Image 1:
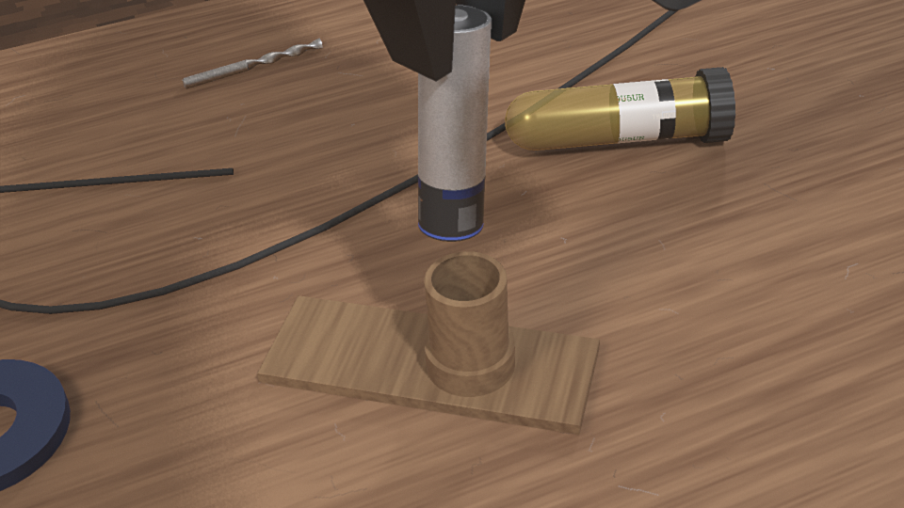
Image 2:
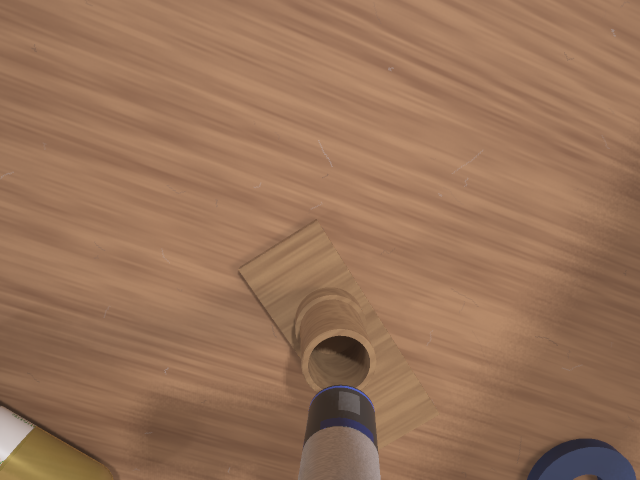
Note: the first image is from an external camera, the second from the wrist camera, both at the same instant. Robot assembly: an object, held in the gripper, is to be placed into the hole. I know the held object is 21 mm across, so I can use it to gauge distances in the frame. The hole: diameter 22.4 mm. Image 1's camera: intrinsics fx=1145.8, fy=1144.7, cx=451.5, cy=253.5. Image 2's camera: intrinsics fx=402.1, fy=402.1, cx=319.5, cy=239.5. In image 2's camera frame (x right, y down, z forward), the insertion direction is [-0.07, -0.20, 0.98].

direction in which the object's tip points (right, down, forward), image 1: [-0.02, 0.84, 0.55]
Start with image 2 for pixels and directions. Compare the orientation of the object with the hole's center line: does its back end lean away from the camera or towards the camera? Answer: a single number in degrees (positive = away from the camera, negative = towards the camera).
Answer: +1
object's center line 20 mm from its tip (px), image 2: [340, 462]
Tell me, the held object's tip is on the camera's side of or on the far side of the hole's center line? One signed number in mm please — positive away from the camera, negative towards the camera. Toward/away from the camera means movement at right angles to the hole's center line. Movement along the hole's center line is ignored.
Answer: +6.5
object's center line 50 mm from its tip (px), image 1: [453, 81]
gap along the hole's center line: 17.7 mm
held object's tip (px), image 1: [450, 224]
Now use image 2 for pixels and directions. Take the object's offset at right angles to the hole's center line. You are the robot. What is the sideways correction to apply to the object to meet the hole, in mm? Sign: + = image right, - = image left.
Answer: +2.5 mm
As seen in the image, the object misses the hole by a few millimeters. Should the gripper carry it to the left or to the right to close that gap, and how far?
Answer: To the right, 2.5 mm
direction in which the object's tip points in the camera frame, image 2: [0.08, -0.25, 0.97]
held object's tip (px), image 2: [341, 412]
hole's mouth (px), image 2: [339, 364]
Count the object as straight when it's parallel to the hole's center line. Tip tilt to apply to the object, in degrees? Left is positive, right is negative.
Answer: +8°
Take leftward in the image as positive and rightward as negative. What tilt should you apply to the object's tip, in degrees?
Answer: 8°
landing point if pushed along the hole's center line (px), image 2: [335, 382]
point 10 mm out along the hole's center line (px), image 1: [464, 254]
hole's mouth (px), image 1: [465, 277]
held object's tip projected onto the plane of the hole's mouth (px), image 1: [453, 266]
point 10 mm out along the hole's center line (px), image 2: [342, 379]
